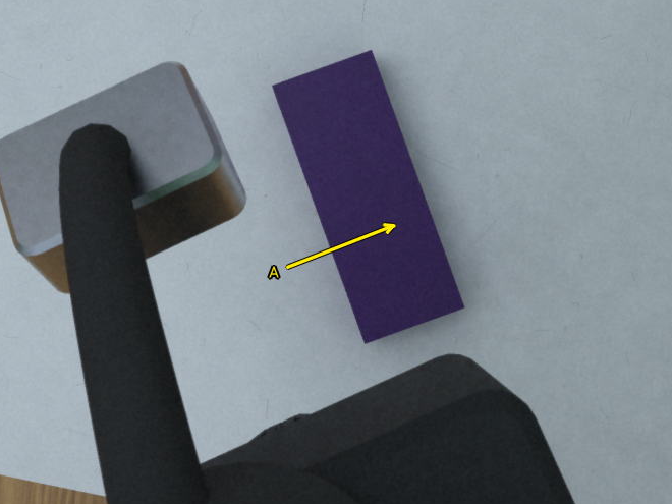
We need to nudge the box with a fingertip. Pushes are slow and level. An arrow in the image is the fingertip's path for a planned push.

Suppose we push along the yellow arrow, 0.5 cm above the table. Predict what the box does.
It slides, and turns counterclockwise by about 30° (seen from above).
